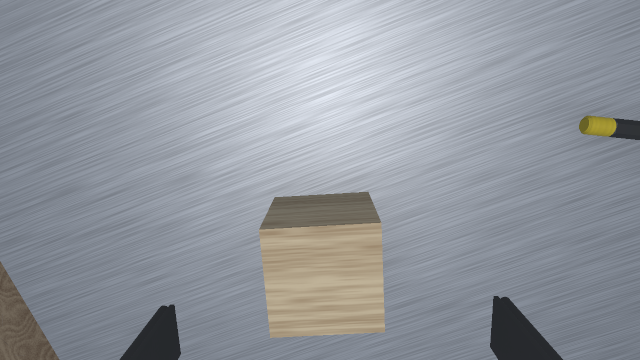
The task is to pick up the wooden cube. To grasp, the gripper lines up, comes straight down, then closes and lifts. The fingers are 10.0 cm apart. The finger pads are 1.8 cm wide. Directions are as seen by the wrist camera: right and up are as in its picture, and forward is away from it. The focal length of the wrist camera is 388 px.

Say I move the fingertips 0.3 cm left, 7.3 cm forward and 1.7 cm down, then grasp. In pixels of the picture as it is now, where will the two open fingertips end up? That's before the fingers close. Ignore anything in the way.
(223, 306) and (420, 301)

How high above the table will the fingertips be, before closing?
1.0 cm

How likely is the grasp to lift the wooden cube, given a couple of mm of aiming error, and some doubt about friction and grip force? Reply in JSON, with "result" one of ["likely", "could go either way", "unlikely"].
{"result": "could go either way"}

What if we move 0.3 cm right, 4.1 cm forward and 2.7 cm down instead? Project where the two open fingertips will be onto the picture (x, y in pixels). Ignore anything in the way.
(220, 356) and (456, 351)

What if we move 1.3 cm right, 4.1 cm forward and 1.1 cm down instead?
(242, 318) and (478, 312)

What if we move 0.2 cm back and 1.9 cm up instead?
(176, 272) and (493, 264)
